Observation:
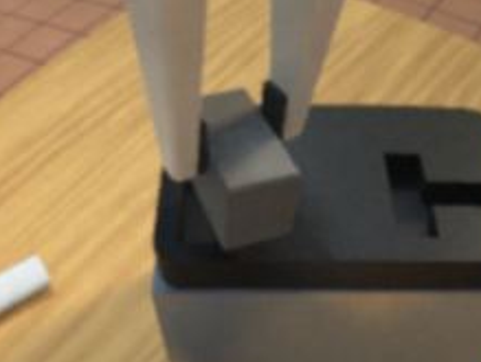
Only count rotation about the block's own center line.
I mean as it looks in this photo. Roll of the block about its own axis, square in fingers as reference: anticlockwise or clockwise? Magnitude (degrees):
11 deg clockwise
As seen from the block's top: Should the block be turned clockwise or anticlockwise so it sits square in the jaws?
anticlockwise
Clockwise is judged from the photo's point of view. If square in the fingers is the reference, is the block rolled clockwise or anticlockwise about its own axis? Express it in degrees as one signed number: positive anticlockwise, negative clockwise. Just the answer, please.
-11
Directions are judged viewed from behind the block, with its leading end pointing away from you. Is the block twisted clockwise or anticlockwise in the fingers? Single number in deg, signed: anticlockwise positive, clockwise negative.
-11
